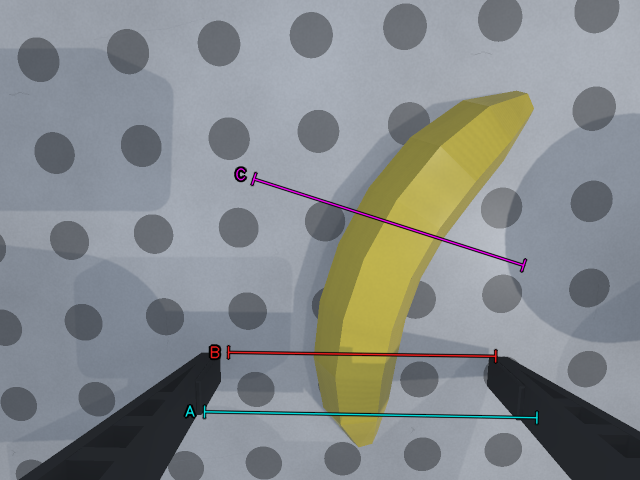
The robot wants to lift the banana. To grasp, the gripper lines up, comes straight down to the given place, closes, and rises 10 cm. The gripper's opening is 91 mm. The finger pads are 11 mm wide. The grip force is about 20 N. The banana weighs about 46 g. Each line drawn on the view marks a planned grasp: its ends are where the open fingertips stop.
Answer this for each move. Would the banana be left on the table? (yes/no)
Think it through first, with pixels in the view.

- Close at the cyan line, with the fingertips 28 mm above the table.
Open fingertips: (204, 411) and (536, 417)
Way in: clear.
Between the pads: nothing. They close 5 mm short of it.
Answer: yes
